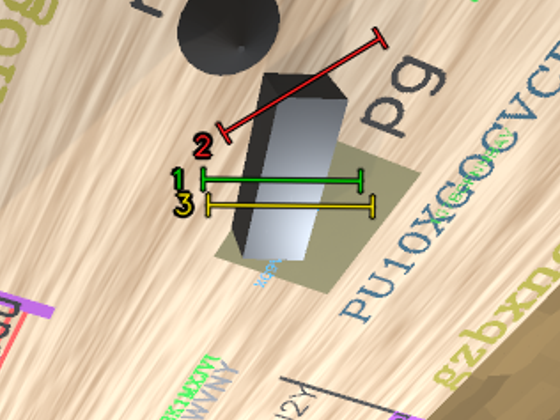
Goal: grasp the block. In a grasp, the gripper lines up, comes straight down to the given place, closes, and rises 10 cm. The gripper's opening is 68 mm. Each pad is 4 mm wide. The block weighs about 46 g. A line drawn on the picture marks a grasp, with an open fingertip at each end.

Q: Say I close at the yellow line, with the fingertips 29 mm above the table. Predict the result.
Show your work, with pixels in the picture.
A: Open fingertips: [208, 205] and [372, 206]
Way in: clear.
Between the pads: nothing. They close 5 mm short of it.
Answer: The fingers miss it, and close on air.
